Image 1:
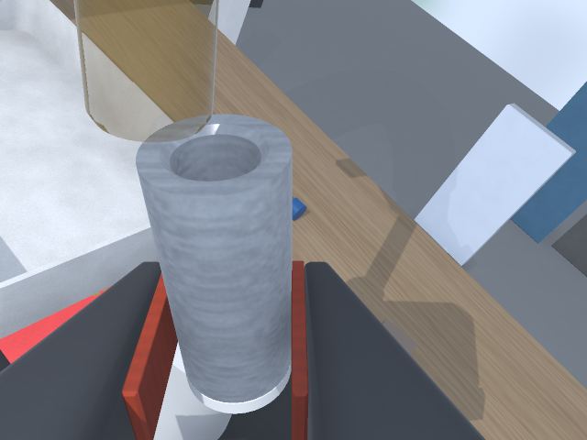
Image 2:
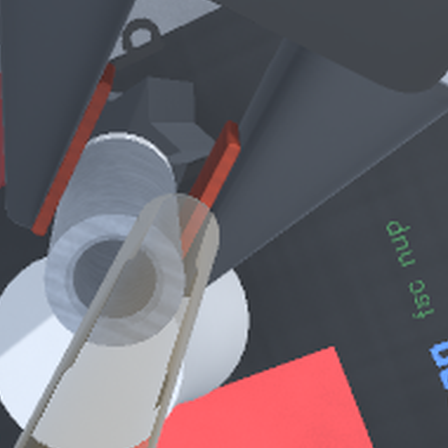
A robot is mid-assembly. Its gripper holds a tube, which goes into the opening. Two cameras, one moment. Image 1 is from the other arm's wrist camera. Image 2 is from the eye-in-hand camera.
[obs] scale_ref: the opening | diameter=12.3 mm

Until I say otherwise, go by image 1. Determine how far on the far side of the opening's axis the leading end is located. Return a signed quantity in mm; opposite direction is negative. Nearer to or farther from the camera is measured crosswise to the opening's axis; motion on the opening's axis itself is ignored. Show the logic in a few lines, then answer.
Image 1: leading end at x=151, y=116, opening at x=214, y=150
Image 2: leading end at x=177, y=233, opening at x=114, y=282
Let g be the gap along the axis, d the offset away from image 1's camera, and s the offset to the right in image 1
s ≈ -6.3 mm
In image 1 it looks 3.7 mm out along the axis: 0.86 g + 0.51 d + 0.03 s = 3.7
In image 2 it looks -7.0 mm out along the axis: 0.34 g + 0.93 d - 0.14 s = -7.0
Solving: g = 12.2 mm, d = -12.9 mm
Final answer: -12.9

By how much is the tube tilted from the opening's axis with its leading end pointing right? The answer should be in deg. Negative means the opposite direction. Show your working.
Leading end at x=151, y=116
10 mm back along its center line: x=148, y=5
If it were straight, that would be at x=129, y=6
The difference has a component of 19.1 px right
At about 12.48 px/mm, that's 19.1 / 12.48 = 1.5 mm
Its rear end leans asin(1.5 / 10) = 9° that way, so its leading end points left
Final answer: -9

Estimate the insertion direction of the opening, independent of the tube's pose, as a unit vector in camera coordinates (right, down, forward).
[0.00, 0.78, 0.63]

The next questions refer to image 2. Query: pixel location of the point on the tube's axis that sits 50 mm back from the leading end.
x=113, y=386

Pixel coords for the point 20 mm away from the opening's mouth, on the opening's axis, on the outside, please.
x=112, y=334

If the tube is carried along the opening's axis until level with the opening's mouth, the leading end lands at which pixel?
x=175, y=206

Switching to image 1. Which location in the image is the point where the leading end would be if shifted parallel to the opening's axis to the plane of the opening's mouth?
x=171, y=217

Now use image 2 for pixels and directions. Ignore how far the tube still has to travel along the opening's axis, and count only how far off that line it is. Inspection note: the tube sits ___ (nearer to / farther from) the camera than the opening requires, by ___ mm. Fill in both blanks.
Nearer to, 11.3 mm
